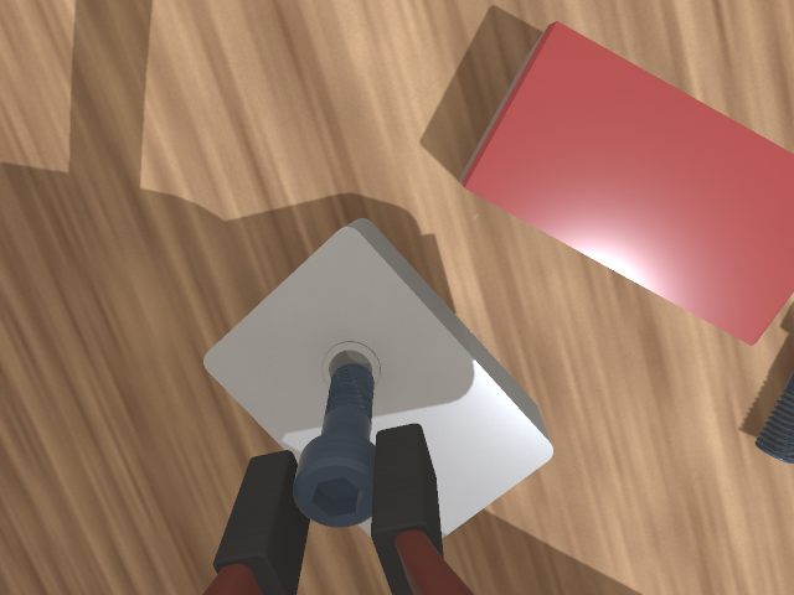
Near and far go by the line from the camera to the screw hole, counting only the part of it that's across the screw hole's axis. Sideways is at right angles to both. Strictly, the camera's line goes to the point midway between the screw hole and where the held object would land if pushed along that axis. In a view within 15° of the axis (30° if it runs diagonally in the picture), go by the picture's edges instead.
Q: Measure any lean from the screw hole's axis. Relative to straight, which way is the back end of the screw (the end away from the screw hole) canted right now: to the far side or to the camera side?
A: Far side

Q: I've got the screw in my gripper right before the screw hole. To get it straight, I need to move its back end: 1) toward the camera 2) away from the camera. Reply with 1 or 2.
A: 1

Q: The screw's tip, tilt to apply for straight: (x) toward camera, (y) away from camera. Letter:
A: y

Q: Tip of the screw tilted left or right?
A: Left

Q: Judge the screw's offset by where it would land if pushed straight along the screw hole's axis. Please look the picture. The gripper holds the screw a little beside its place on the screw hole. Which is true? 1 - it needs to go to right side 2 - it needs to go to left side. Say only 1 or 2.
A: 2
